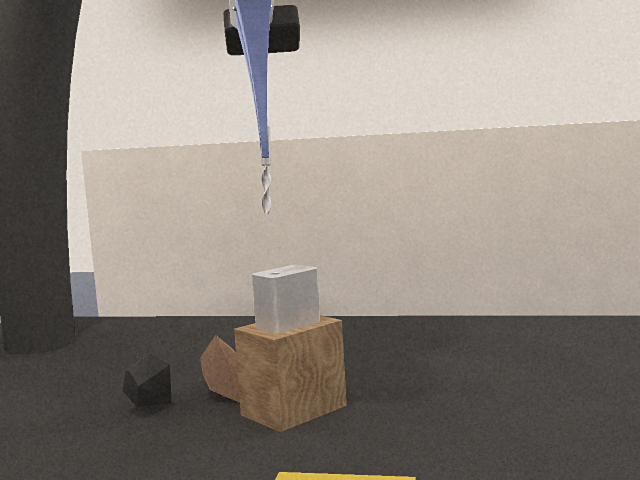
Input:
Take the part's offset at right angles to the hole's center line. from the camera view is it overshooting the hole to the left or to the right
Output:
to the left
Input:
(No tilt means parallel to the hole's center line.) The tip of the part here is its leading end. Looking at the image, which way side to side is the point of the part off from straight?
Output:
Left
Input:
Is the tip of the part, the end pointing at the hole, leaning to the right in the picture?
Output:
No
